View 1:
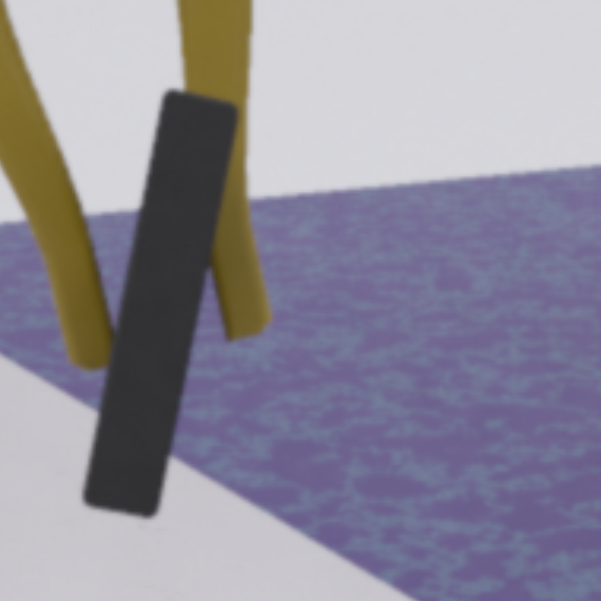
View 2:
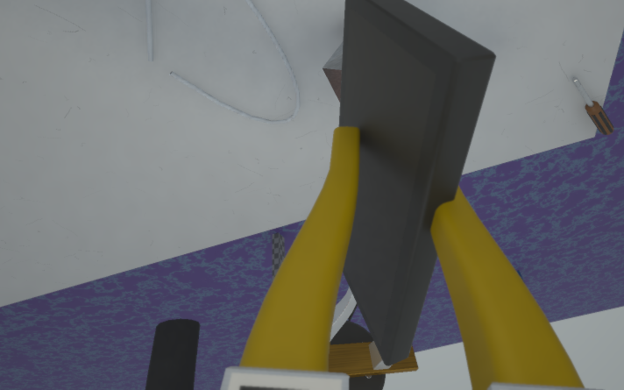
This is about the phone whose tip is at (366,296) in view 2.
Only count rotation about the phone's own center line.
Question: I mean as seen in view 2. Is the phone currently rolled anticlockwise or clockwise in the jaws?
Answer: anticlockwise
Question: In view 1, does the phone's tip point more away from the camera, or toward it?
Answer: toward
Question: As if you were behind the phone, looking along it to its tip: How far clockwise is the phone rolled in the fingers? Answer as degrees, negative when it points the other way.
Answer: -24
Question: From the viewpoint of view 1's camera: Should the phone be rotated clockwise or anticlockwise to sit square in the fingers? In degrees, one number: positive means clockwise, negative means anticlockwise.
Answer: -24
